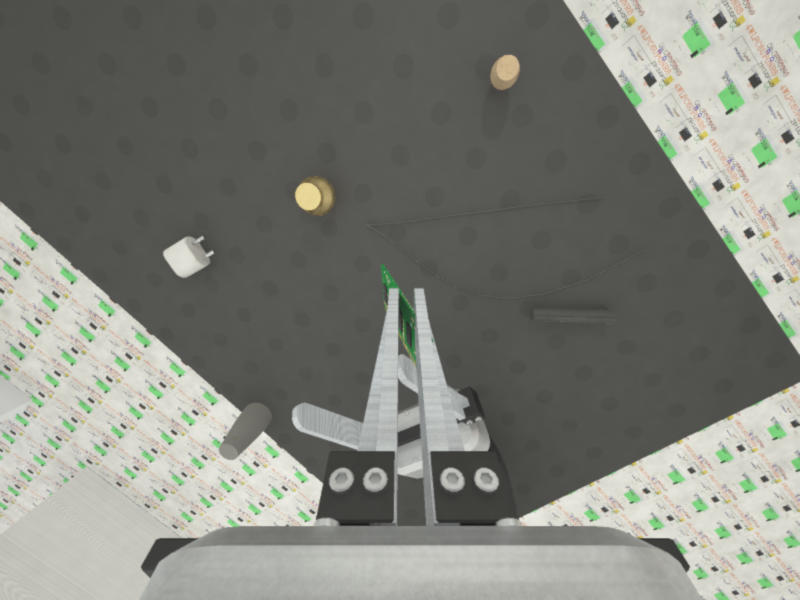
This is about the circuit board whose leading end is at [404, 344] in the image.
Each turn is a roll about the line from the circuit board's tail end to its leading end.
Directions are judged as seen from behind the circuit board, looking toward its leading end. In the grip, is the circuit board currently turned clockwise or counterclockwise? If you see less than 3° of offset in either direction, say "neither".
Counterclockwise
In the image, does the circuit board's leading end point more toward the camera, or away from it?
Away
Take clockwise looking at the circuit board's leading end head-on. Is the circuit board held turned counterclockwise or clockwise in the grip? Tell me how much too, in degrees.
Clockwise, 19°
